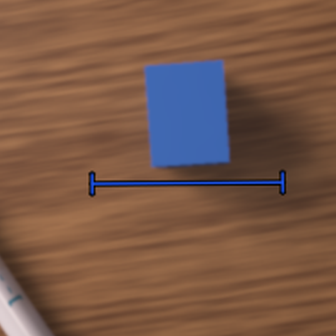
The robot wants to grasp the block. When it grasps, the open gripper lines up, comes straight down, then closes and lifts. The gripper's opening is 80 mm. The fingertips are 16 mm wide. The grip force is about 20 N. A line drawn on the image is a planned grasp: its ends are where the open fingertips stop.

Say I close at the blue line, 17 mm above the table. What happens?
A finger catches its edge, and pushes it aside.
